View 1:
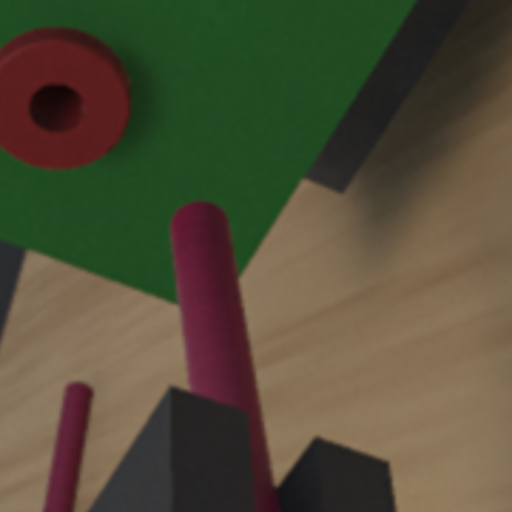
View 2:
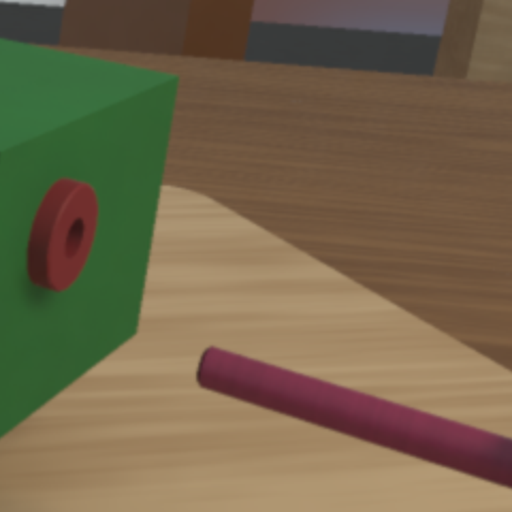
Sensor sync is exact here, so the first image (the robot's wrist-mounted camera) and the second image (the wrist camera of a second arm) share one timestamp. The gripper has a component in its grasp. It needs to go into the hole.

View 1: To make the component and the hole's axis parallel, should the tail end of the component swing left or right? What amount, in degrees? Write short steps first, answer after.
Tip at (199, 223)
30 mm back along its center line: (220, 367)
If it were straight, that would be at (211, 379)
The difference has a component of 8.2 px right
At about 9.17 px/mm, that's 8.2 / 9.17 = 0.9 mm
Its tail end leans asin(0.9 / 30) = 2° that way, so its tip points left
=> 2° left
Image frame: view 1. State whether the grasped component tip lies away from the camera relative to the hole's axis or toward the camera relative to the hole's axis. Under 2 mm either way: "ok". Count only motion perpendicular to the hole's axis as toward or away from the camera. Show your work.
View 1: tip at (199, 223), hole at (56, 108)
View 2: tip at (201, 365), hole at (74, 238)
Let g be the gap along the axis, d the offset away from view 1's camera, and s the offset to the right in view 1
s ≈ 17.8 mm
In view 1 it looks 13.1 mm out along the axis: 0.51 g + 0.86 d - 0.07 s = 13.1
In view 2 it looks 25.4 mm out along the axis: 0.94 g - 0.23 d + 0.25 s = 25.4
Solving: g = 23.0 mm, d = 3.0 mm
=> Away
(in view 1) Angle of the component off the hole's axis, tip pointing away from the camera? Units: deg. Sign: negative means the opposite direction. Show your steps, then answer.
If it were straight, the component would be seen about 34° from end-on
It's seen about 32° from end-on
Its tail end leans 34 - 32 = 2° toward the camera, so its tip points away from the camera
=> 2
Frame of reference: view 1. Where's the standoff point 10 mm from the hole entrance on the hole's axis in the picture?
(55, 148)
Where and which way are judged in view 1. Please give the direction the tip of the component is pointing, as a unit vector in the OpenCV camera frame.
[-0.05, -0.60, 0.80]
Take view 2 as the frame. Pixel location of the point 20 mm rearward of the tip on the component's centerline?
(329, 405)
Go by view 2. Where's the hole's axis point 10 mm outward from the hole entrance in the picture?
(130, 255)
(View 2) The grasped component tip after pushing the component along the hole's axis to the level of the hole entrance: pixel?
(73, 321)
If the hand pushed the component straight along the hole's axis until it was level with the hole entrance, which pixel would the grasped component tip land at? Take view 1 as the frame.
(191, 125)
